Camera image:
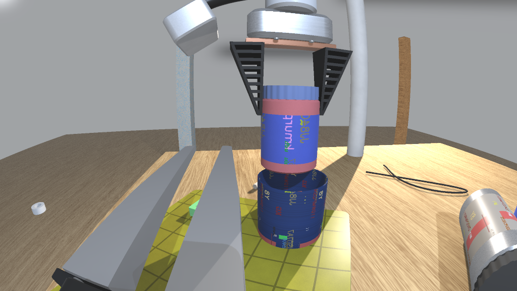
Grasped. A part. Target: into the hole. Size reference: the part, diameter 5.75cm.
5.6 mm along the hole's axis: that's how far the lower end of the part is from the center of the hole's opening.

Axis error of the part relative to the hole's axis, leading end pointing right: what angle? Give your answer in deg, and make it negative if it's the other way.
0
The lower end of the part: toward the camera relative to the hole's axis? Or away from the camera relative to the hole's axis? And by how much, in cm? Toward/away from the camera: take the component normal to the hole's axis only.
Can't tell exactly from this view: somewhere between 0.9 cm away and 2.1 cm away. A closer look or another angle would help.
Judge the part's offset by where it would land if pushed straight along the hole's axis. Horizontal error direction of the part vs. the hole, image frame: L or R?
L
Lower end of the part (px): (288, 164)
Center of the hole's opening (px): (292, 176)
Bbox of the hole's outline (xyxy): [259, 165, 326, 191]
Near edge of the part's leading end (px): (287, 174)
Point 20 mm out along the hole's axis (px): (293, 156)
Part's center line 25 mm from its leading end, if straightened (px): (289, 141)
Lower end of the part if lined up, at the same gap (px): (293, 171)
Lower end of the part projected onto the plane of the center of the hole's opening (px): (288, 169)
